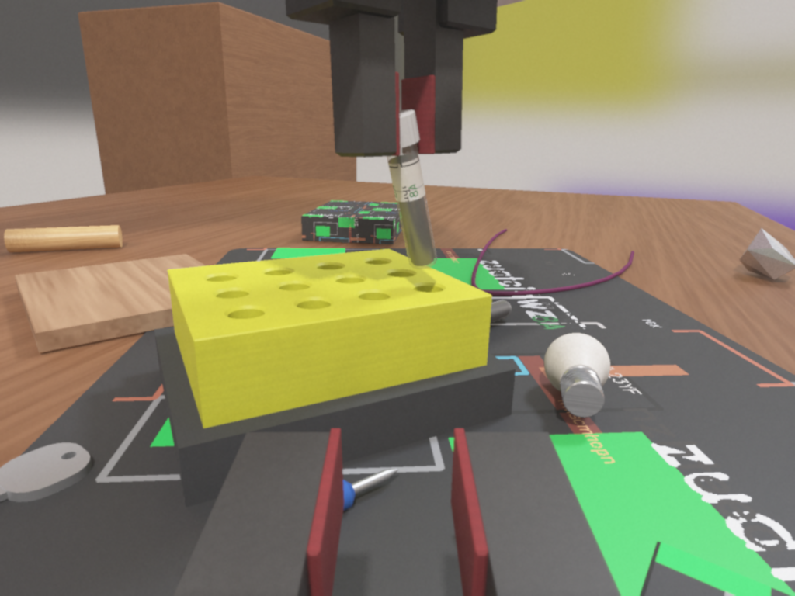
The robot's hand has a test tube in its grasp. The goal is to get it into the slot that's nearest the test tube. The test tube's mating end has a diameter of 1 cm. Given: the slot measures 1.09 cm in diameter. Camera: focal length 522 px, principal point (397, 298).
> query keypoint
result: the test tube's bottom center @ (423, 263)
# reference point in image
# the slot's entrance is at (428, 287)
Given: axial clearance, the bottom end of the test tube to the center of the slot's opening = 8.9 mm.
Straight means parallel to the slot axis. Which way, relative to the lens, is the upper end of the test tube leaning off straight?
Toward the lens

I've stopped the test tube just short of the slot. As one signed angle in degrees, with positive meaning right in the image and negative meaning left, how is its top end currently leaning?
-11.7°

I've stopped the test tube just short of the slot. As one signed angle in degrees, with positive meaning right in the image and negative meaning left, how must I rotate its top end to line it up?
11.7°

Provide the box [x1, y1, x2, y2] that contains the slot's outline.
[413, 283, 443, 291]

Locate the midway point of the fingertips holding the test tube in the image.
(401, 154)

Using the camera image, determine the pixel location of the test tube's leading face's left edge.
(411, 265)

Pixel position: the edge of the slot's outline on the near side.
(428, 291)

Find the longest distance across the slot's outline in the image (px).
30

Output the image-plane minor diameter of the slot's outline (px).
9

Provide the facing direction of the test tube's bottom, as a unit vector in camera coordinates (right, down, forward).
[0.20, 0.85, 0.48]

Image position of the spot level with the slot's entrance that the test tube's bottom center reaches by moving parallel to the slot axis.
(422, 287)
